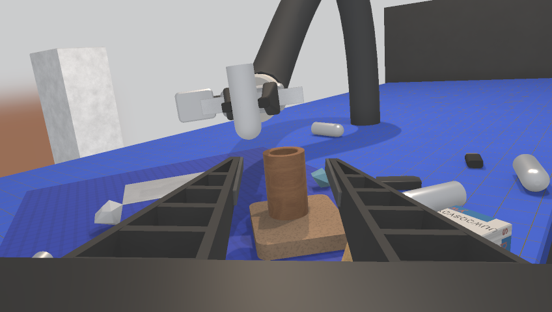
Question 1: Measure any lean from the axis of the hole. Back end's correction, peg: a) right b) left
a

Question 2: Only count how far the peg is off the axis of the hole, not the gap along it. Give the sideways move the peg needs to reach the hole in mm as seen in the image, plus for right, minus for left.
+25.7 mm

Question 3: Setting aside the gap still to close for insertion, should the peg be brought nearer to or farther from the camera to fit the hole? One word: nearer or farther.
nearer

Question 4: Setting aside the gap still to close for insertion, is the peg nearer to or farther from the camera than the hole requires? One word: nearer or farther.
farther
